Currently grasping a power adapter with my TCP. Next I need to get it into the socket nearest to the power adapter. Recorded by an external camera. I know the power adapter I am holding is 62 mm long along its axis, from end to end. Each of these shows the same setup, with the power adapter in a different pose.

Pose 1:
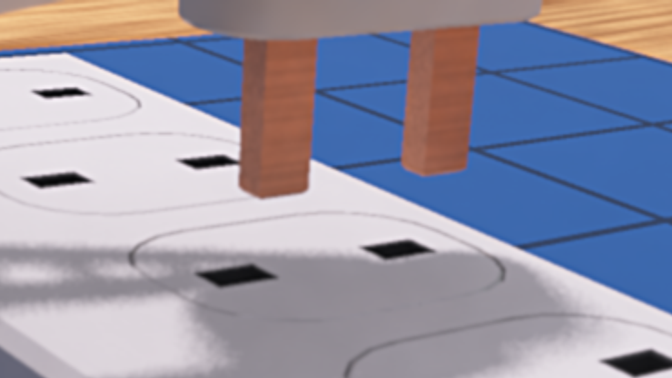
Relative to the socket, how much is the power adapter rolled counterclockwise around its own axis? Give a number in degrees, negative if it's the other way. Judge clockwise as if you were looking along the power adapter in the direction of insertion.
1

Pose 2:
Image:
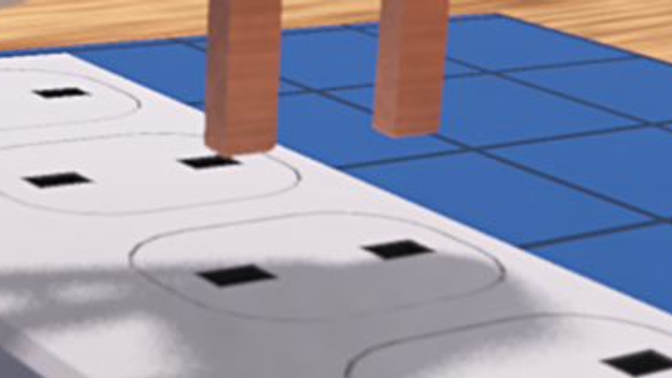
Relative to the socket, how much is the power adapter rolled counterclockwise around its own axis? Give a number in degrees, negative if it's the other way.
0

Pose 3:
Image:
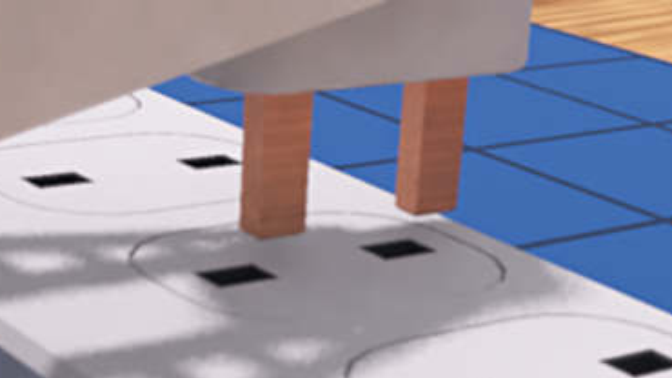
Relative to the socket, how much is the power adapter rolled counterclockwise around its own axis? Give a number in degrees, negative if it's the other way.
0

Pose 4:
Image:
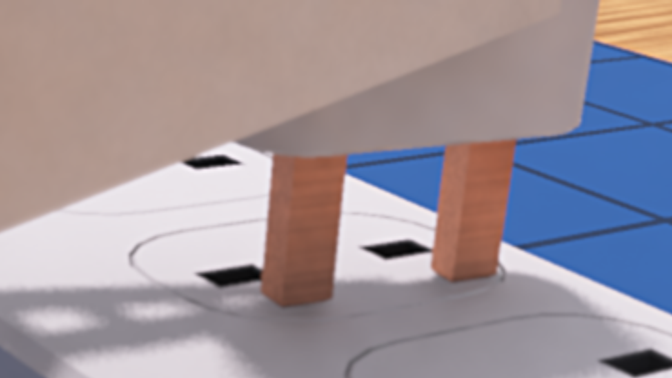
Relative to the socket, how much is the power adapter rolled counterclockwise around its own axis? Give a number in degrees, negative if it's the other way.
-2

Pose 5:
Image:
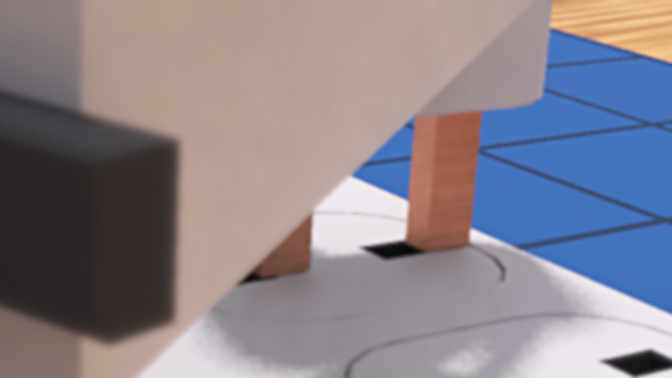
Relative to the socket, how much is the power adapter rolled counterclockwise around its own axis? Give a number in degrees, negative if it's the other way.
-2

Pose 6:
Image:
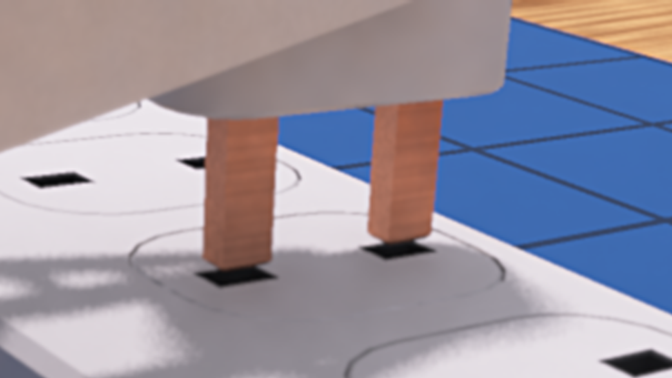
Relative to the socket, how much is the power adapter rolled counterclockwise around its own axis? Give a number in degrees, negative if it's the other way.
0

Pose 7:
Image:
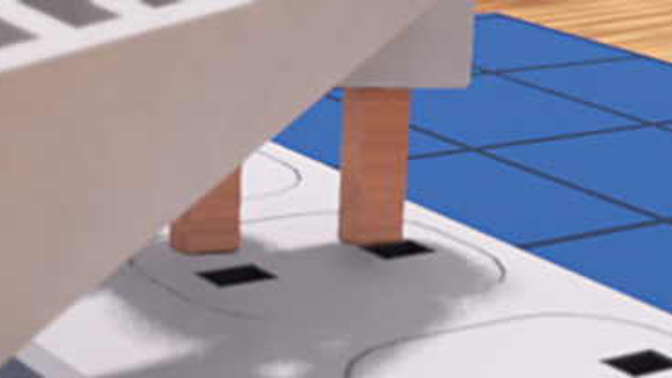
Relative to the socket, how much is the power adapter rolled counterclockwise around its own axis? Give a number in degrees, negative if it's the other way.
0

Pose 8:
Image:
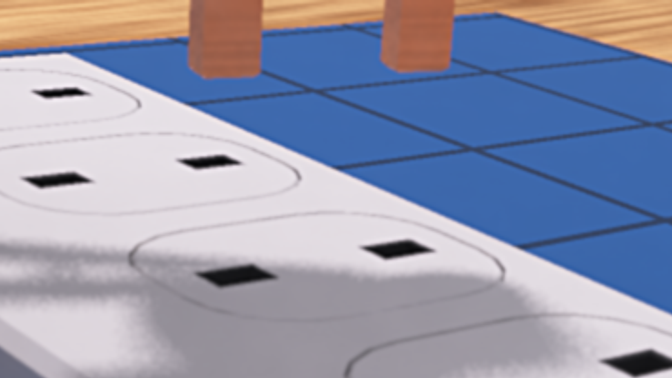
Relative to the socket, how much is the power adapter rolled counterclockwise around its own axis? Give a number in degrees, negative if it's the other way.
-11
